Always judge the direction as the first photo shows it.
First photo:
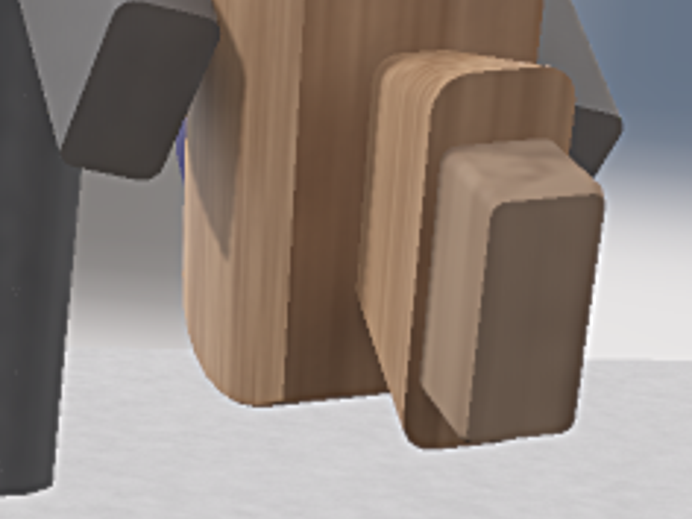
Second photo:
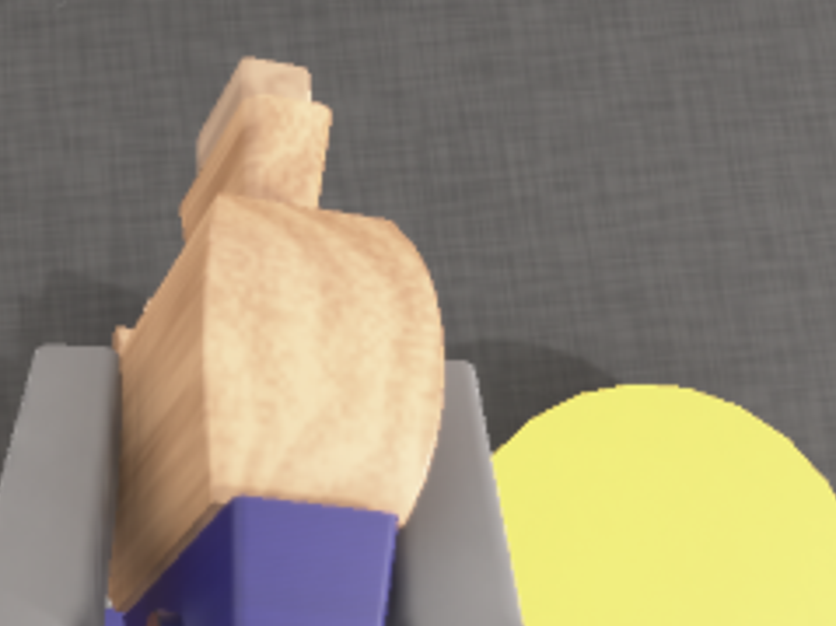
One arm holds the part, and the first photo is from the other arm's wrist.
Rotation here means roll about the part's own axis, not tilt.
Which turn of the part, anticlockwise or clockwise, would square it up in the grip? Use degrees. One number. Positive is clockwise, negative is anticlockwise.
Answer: 17
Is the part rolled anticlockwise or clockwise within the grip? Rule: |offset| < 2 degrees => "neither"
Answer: anticlockwise
